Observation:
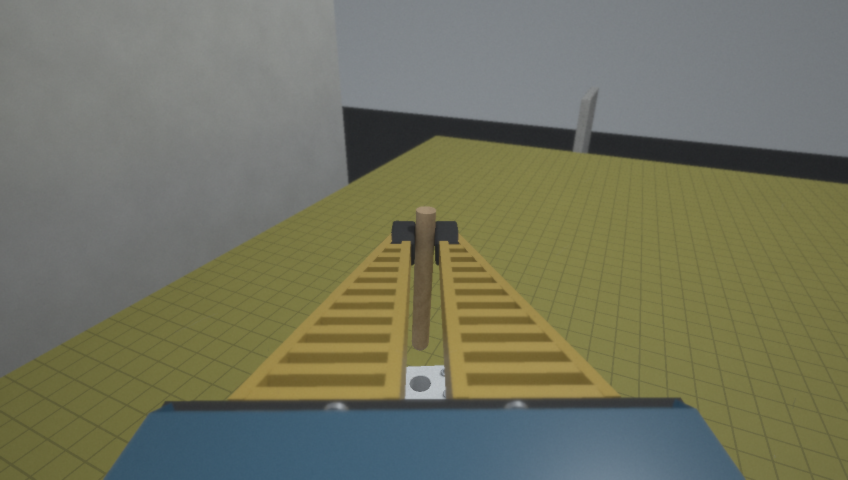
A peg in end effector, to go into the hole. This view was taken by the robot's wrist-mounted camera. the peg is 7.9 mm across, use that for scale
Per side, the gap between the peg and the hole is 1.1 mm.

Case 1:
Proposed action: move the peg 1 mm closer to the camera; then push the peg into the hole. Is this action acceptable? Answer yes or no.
No. Tilt the peg's tail end 2° left, pivoting on its bottom. Then make that move, and push it straight in.
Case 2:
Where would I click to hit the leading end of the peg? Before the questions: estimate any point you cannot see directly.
[420, 348]
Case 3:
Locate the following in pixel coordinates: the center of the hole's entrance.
[420, 383]
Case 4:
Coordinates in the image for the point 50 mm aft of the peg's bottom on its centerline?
[424, 253]
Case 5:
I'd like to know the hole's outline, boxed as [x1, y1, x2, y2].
[409, 375, 430, 391]
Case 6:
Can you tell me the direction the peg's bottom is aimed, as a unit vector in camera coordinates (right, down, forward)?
[-0.05, 0.90, 0.44]
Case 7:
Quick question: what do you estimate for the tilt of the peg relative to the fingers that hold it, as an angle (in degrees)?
91°
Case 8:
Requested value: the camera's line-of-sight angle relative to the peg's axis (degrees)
49°
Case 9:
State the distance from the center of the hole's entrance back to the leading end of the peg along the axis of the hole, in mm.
21 mm
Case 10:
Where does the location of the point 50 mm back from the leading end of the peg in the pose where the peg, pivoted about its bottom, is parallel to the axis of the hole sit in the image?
[419, 254]
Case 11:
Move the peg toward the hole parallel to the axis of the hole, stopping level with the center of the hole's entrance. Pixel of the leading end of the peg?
[420, 381]
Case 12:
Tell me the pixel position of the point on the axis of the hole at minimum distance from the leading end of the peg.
[420, 349]
